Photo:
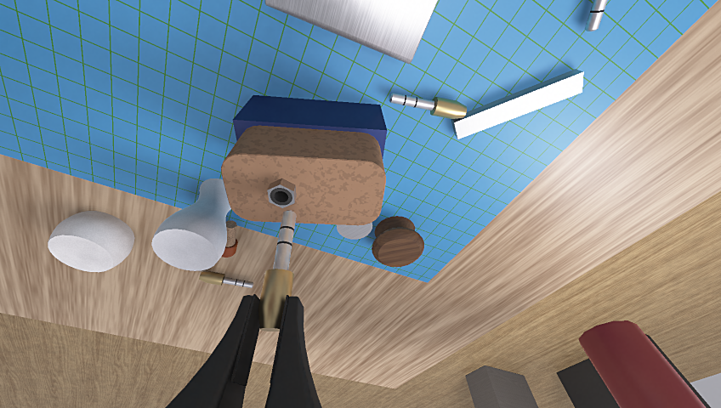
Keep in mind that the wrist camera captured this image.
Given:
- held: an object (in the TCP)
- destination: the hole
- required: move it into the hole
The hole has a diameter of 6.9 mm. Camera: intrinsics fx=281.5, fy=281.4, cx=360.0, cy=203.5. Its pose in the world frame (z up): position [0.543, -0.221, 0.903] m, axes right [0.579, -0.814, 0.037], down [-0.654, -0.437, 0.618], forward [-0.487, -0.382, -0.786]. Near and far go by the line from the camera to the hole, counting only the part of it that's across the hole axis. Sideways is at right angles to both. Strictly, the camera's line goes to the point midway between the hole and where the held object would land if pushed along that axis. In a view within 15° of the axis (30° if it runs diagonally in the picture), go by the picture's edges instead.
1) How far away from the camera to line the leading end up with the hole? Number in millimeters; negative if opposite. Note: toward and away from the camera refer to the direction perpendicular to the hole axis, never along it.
-2.5

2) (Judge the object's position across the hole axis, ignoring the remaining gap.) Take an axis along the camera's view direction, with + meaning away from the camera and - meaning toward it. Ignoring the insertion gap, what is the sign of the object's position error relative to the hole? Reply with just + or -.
+

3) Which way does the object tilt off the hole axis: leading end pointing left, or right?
left

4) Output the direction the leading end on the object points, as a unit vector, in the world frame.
[0.28, 0.15, -0.95]

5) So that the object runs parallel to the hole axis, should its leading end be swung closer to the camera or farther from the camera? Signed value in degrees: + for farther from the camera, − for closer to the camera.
+18

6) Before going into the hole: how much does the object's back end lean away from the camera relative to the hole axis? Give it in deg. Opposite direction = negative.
+18

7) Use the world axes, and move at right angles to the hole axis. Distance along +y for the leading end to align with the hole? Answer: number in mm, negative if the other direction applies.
+6.3

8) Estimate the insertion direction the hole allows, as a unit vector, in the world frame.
[0.00, 0.00, -1.00]

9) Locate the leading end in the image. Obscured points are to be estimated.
(289, 212)

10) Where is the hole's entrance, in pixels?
(281, 196)

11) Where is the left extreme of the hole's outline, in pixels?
(274, 194)

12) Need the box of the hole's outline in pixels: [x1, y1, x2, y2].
[274, 191, 288, 202]

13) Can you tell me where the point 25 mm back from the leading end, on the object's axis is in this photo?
(281, 262)

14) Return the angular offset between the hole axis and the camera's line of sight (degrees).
39

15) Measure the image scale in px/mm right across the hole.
2.1

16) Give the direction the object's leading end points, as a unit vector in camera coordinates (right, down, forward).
[0.00, -0.83, 0.55]

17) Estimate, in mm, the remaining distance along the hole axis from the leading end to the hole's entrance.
6.8 mm

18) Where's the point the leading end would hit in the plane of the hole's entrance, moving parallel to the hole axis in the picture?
(292, 203)

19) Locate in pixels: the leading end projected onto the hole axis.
(278, 205)
